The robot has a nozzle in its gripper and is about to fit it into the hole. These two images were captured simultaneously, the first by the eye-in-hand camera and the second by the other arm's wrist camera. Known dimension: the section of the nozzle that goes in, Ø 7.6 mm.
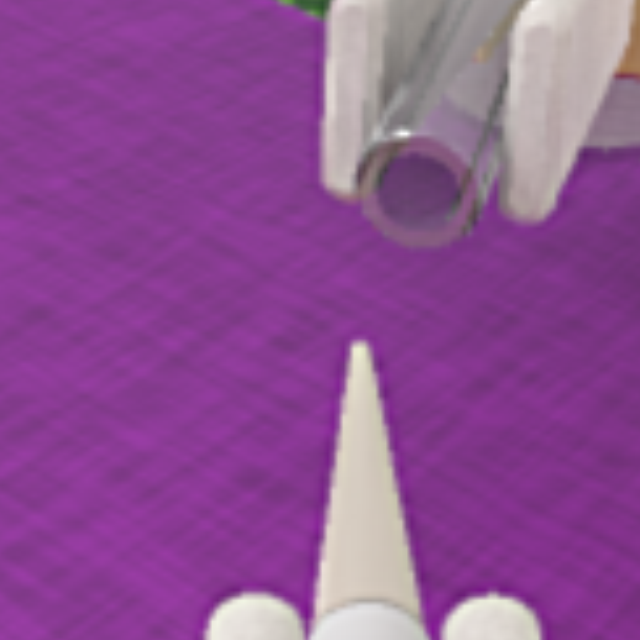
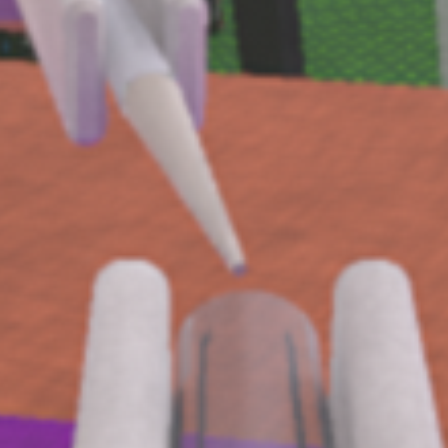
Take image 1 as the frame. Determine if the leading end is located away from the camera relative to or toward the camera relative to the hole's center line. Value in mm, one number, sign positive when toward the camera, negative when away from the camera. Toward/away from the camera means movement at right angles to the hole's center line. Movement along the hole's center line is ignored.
-2.2
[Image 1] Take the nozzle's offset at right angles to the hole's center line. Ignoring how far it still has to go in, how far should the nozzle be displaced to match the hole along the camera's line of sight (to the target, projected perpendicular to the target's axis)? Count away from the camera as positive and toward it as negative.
-2.2 mm
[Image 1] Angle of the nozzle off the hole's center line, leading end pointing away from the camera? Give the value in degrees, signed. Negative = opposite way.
12
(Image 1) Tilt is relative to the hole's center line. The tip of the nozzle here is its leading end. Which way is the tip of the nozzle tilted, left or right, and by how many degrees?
Left, 11 degrees
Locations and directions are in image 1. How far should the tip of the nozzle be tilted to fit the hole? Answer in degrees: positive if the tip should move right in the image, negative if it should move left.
+11°
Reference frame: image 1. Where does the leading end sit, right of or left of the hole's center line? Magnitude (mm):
Right, 1.1 mm
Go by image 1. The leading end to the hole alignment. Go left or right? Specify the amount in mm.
Left, 1.1 mm
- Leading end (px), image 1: (360, 351)
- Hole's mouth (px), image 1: (417, 192)
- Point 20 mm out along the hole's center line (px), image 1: (368, 301)
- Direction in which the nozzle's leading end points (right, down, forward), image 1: [0.00, -0.53, 0.85]
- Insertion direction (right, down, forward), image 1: [0.25, -0.61, 0.75]
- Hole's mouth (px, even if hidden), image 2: (247, 354)
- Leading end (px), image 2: (239, 269)
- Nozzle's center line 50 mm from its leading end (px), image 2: (141, 81)
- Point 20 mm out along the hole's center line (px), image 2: (242, 263)
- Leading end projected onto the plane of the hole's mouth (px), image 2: (243, 380)
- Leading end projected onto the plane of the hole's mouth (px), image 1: (419, 216)
